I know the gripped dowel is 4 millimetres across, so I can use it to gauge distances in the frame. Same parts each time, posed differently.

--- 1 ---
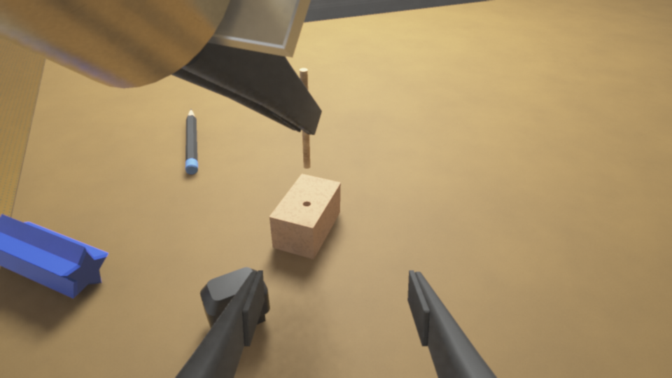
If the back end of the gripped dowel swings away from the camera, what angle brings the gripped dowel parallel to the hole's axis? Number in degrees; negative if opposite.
0.0
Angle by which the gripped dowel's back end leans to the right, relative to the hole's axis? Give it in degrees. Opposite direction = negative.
0.0
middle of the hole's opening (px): (306, 203)

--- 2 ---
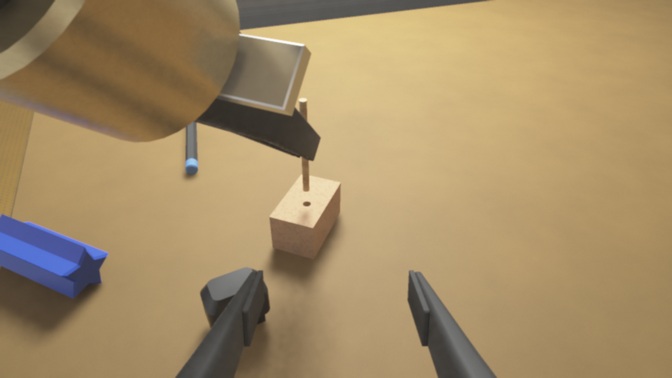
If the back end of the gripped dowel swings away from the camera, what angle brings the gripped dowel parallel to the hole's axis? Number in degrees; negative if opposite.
0.0
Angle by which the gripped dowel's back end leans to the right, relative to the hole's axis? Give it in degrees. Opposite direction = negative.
0.0
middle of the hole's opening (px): (306, 203)

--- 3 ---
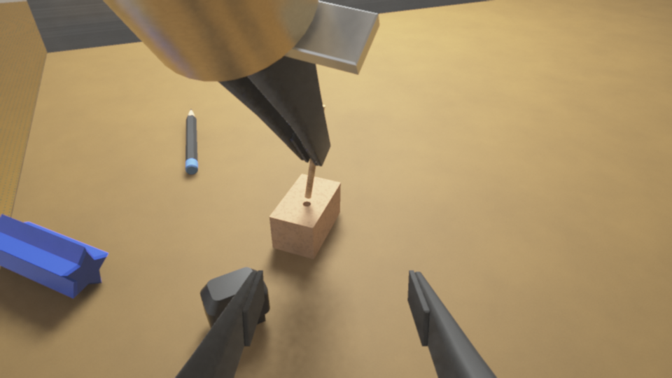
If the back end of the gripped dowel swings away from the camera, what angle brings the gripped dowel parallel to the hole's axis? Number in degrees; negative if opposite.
-7.8
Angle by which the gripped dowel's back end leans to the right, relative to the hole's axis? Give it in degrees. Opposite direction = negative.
9.1
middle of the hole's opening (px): (306, 203)

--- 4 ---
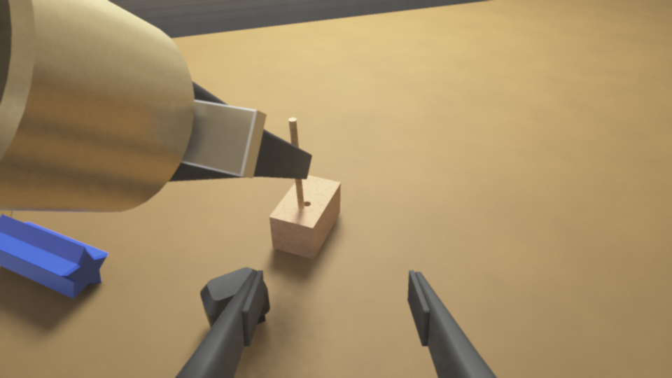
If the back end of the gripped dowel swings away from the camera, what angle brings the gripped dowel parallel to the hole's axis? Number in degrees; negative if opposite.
-1.5
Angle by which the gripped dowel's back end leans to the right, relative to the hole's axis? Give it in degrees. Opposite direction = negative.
-2.4
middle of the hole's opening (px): (306, 203)

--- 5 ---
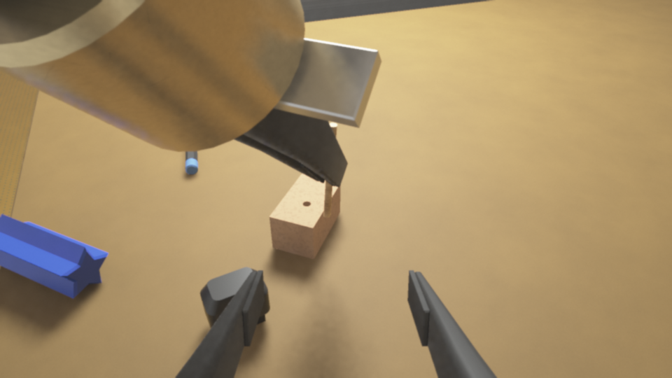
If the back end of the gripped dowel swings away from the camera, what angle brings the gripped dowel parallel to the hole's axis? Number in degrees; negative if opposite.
0.2
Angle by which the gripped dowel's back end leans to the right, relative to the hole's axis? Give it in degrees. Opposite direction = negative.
3.0
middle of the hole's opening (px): (306, 203)

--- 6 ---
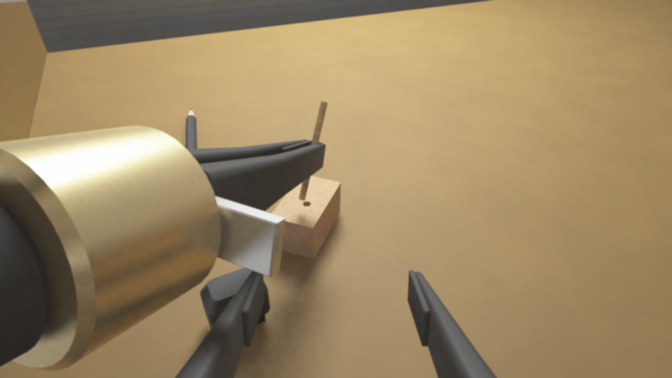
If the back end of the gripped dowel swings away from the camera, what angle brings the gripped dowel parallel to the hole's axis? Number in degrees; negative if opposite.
-26.5
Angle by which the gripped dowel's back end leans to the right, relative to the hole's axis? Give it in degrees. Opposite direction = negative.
15.1
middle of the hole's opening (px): (306, 203)

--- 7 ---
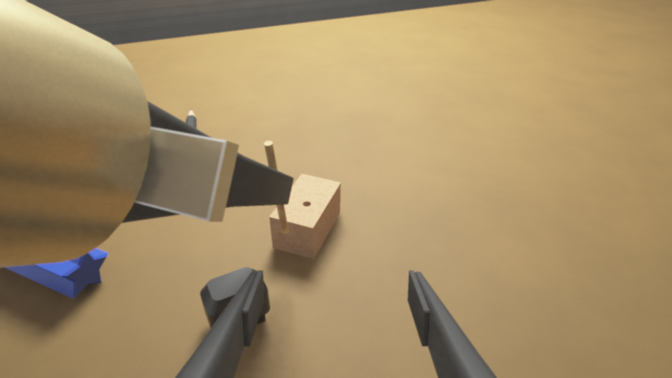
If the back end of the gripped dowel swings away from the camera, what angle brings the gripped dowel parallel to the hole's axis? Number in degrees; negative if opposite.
1.5
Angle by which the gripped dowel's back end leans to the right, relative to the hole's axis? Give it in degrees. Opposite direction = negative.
-4.5
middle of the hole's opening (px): (306, 203)

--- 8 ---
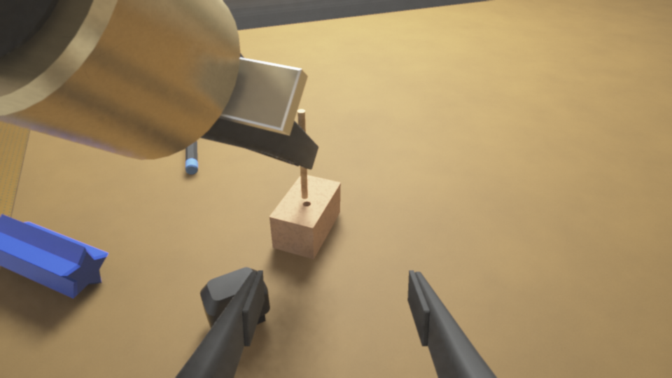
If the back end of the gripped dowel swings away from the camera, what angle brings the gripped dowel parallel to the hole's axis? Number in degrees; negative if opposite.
0.0
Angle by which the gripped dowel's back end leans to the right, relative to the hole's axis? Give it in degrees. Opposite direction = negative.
0.0
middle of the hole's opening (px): (306, 203)
